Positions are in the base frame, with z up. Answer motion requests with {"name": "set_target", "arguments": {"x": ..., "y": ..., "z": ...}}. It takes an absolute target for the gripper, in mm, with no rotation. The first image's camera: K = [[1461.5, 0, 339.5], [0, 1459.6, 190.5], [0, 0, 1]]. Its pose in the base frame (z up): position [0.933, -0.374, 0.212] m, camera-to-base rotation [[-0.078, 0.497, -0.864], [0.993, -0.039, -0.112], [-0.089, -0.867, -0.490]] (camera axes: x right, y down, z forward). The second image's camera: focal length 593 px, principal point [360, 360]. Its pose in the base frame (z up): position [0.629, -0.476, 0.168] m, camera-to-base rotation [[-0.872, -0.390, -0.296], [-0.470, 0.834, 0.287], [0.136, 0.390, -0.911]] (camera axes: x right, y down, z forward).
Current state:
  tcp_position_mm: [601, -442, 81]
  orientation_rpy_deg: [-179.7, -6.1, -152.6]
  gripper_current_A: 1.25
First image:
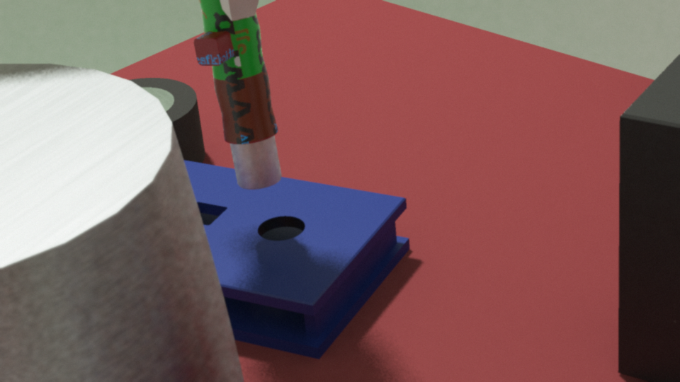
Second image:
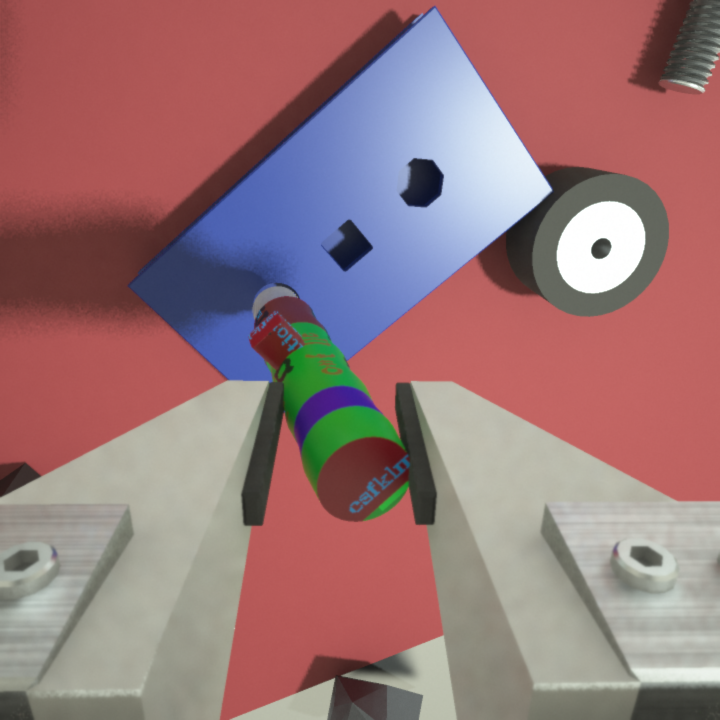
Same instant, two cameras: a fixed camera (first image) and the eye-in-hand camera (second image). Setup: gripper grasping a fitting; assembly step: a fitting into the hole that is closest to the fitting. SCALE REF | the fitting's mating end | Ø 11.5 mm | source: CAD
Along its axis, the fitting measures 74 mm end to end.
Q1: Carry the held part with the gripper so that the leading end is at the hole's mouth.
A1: {"name": "set_target", "arguments": {"x": 599, "y": -438, "z": 65}}
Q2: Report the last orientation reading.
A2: [-179.7, -6.1, -152.6]
